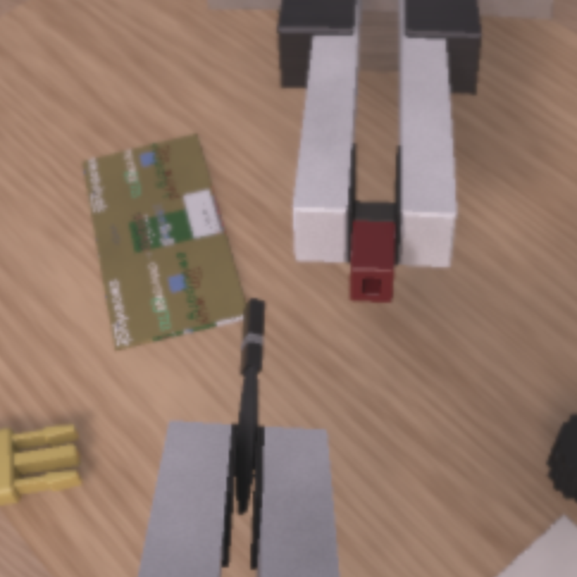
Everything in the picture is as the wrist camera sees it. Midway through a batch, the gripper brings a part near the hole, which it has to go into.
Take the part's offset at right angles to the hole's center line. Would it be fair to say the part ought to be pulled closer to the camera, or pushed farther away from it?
pulled
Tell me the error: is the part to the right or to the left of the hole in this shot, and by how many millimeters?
To the left, 26.8 millimeters
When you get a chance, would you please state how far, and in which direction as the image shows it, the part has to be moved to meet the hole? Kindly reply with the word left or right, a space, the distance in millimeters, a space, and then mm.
right 26.8 mm
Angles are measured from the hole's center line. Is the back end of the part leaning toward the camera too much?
No
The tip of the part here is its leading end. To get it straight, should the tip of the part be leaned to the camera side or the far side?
Lean it 6.5° to the far side.
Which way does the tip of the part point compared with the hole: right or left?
Left
